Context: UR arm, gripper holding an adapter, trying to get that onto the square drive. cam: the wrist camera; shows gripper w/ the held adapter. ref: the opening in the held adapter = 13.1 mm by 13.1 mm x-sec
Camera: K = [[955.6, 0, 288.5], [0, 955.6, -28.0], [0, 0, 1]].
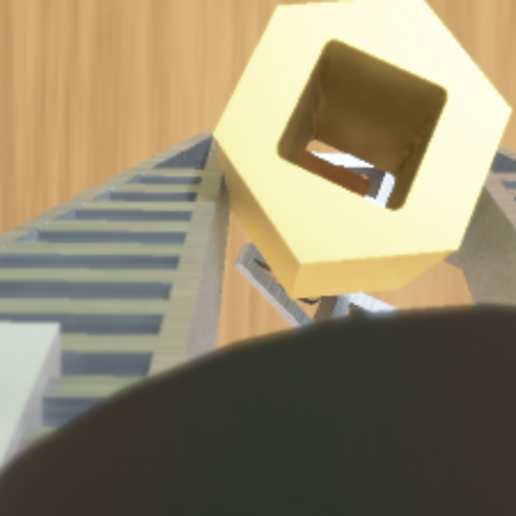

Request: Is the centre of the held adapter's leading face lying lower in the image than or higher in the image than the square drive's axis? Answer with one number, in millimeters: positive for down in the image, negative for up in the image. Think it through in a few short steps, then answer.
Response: Leading end at [334, 200], square drive at [315, 200]
Gap along the axis ≈ 7.3 mm
Pushed straight on, it lands at [331, 208]
Its miss has a component of 7.6 px down in the image
Scale that way ≈ 7.01 px/mm
Offset = 7.6 / 7.01 = 1.1 mm
=> 1.1

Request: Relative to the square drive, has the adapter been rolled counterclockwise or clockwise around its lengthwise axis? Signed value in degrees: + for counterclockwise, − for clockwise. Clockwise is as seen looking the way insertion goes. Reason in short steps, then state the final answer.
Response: Across its leading end, its midline runs from [253, 161] to [417, 239]
Matched to the square drive, that would run from [253, 161] to [417, 239]
So it's rolled about 0°
=> 0

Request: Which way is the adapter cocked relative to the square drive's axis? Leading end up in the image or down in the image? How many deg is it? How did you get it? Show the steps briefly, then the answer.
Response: Leading end at [334, 200]
30 mm back along its center line: [351, 153]
If it were straight, that would be at [351, 155]
The difference has a component of 1.6 px up in the image
At about 9.16 px/mm, that's 1.6 / 9.16 = 0.2 mm
Its back end leans asin(0.2 / 30) = 0° that way
=> 0°

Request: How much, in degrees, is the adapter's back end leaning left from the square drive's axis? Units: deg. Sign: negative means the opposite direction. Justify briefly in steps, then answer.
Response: Leading end at [334, 200]
30 mm back along its center line: [351, 153]
If it were straight, that would be at [351, 155]
The difference has a component of 0.1 px right
At about 9.17 px/mm, that's 0.1 / 9.17 = 0.0 mm
Its back end leans asin(0.0 / 30) = 0° that way
=> 0
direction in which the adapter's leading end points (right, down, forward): [-0.02, 0.39, 0.92]
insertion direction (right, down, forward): [-0.02, 0.38, 0.92]
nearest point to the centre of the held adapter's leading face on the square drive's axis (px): [317, 192]
